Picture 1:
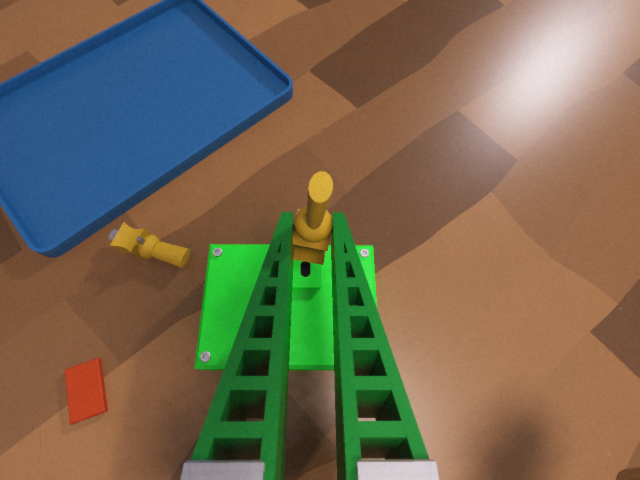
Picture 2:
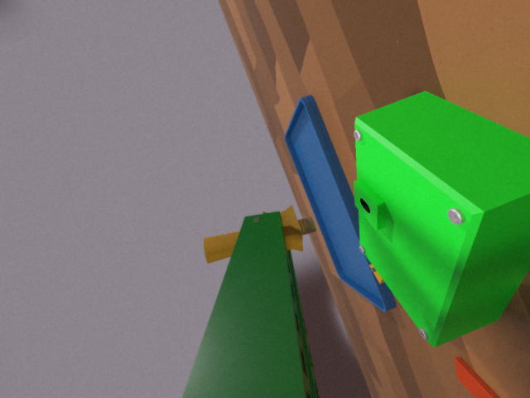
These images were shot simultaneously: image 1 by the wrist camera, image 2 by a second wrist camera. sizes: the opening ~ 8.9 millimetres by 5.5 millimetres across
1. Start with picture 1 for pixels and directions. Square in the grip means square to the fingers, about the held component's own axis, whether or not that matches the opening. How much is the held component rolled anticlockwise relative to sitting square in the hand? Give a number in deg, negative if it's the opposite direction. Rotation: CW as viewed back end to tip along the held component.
-9
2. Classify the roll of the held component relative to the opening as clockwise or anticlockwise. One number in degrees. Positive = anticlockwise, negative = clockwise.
-9
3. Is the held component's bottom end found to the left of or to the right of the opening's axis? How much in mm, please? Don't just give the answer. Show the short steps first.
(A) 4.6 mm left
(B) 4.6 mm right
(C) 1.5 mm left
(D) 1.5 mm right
Tip at (307, 252), opening at (305, 268)
Gap along the axis ≈ 26.2 mm
Pushed straight in, it lands at (308, 269)
Its miss has a component of 2.8 px to the right
Scale that way ≈ 1.89 px/mm
Offset = 2.8 / 1.89 = 1.5 mm
So: D
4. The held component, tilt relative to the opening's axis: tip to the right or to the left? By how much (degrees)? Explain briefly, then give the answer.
Tip at (307, 252)
50 mm back along its center line: (320, 188)
If it were straight, that would be at (306, 200)
The difference has a component of 14.8 px to the right
At about 3.03 px/mm, that's 14.8 / 3.03 = 4.9 mm
Its back end leans asin(4.9 / 50) = 6° that way, so its tip points to the left
So: 6 degrees left
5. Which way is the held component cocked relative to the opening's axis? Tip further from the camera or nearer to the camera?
nearer
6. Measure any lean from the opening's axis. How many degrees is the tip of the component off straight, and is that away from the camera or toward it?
5°, toward the camera
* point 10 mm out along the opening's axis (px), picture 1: (305, 262)
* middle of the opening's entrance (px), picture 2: (365, 205)
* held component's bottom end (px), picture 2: (313, 224)
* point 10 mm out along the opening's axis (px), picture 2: (345, 213)
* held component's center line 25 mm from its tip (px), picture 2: (261, 236)
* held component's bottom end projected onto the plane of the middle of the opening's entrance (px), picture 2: (365, 203)
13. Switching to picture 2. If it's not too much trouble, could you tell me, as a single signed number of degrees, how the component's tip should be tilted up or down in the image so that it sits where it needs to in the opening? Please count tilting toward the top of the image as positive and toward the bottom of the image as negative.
+8°
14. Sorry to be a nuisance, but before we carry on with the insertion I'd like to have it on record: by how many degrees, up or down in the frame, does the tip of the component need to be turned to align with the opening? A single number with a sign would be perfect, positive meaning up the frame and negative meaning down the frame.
+8°
